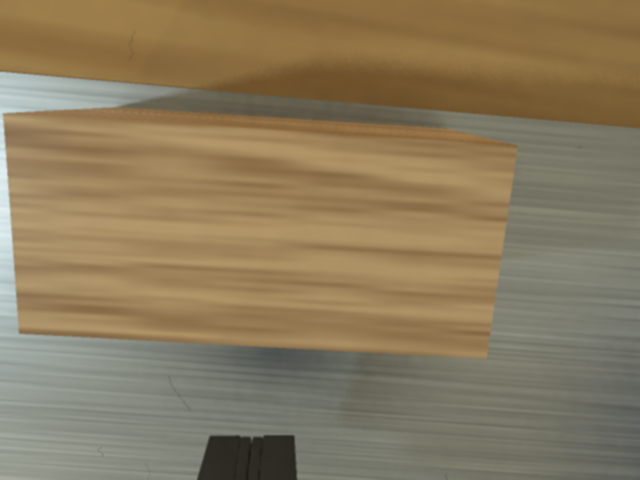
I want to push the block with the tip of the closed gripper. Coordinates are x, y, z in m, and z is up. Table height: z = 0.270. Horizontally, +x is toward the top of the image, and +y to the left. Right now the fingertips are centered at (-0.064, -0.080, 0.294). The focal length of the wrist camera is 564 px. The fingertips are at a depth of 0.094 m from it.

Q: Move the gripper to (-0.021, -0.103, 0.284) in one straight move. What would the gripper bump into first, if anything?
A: The block

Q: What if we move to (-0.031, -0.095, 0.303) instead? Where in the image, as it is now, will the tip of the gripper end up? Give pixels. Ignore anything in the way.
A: (353, 305)
